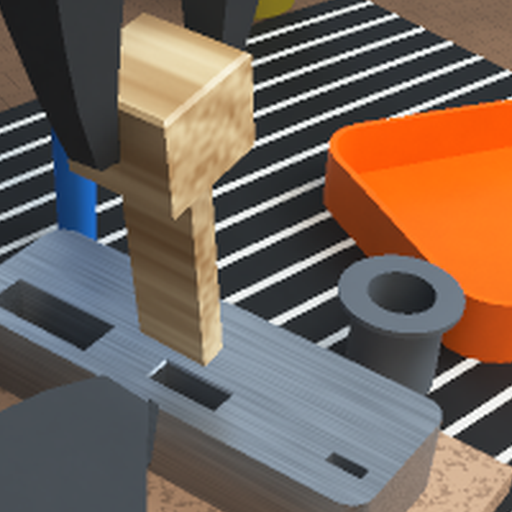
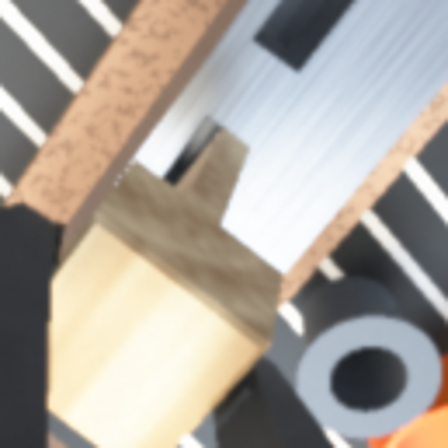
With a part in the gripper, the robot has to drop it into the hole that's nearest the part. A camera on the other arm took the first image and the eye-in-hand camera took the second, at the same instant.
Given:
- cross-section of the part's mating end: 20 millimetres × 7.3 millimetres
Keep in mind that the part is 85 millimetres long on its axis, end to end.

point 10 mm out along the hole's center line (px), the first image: (190, 354)
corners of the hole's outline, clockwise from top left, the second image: (207, 118), (234, 137), (181, 206), (154, 189)
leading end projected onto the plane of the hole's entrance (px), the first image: (180, 376)
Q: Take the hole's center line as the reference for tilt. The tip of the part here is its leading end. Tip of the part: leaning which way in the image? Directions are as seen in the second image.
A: Right
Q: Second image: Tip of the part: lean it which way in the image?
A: Left
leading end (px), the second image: (208, 172)
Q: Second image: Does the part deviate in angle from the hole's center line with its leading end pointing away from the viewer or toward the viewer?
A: away
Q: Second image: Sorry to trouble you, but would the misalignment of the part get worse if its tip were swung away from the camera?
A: Yes
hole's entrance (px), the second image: (193, 163)
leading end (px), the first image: (181, 339)
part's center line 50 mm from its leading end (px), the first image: (165, 190)
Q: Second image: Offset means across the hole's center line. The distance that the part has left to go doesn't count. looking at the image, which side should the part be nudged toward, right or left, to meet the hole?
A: left
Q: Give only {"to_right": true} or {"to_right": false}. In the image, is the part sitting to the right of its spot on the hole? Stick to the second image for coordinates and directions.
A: {"to_right": true}
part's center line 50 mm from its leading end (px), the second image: (167, 259)
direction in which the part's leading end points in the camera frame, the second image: [0.20, -0.37, 0.91]
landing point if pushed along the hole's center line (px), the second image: (206, 153)
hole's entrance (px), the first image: (189, 384)
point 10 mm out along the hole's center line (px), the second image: (194, 180)
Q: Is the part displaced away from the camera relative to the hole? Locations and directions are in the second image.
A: No
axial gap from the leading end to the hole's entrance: 12.1 mm
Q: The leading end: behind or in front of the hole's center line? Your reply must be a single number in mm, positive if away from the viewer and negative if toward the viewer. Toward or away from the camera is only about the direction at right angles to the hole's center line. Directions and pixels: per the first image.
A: 2.9
